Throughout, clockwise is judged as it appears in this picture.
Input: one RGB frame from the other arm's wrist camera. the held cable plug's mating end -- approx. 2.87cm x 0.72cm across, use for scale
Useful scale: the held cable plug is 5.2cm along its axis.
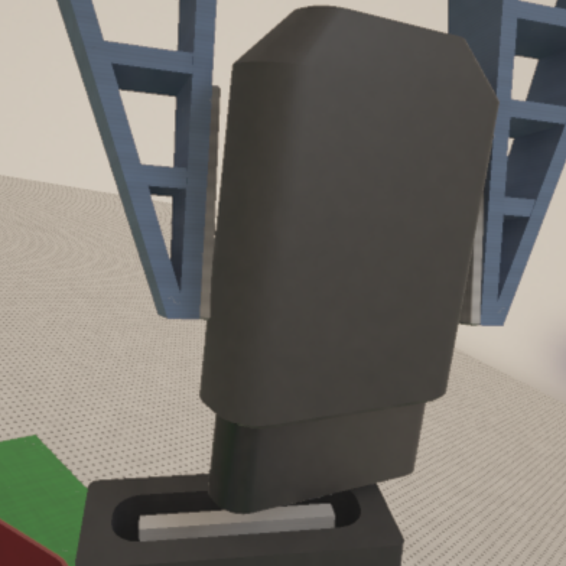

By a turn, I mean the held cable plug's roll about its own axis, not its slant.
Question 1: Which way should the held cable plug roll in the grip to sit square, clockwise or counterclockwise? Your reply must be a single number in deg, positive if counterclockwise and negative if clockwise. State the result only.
-14
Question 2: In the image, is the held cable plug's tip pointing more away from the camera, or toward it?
away
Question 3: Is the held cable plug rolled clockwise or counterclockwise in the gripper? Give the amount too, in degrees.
counterclockwise, 14°
